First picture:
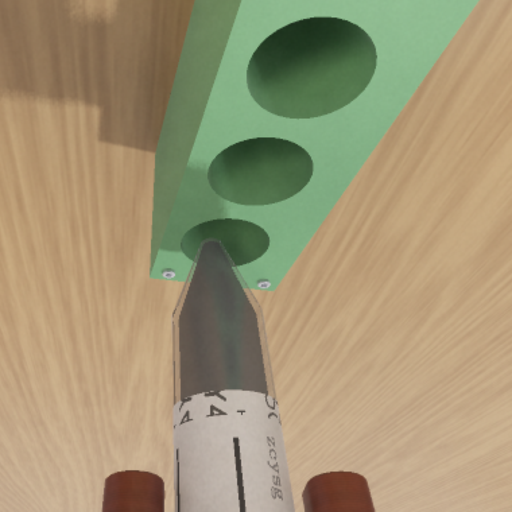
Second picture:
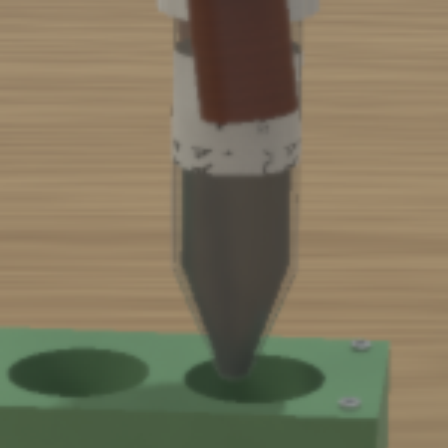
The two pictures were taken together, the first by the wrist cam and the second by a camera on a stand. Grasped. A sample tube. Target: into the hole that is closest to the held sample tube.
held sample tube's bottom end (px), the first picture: [211, 243]
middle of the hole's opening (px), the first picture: [225, 244]
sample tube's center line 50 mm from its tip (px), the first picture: [228, 449]
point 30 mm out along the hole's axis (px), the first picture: [233, 348]
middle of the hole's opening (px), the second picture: [254, 378]
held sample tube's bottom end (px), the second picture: [234, 375]
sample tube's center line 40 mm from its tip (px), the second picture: [236, 170]
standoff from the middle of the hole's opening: 2.4 mm
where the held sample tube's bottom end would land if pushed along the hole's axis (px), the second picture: [234, 387]
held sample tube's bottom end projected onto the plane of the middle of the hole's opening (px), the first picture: [210, 236]
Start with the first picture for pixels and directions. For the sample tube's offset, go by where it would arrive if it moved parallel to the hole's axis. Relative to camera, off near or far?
Near
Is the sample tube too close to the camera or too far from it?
Too close
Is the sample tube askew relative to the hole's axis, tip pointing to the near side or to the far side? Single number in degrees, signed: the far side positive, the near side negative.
0
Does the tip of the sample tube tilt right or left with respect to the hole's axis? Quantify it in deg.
left, 1°
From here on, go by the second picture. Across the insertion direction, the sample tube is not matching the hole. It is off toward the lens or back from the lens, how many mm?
Toward the lens, 5.0 mm.
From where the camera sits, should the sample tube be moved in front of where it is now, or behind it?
behind
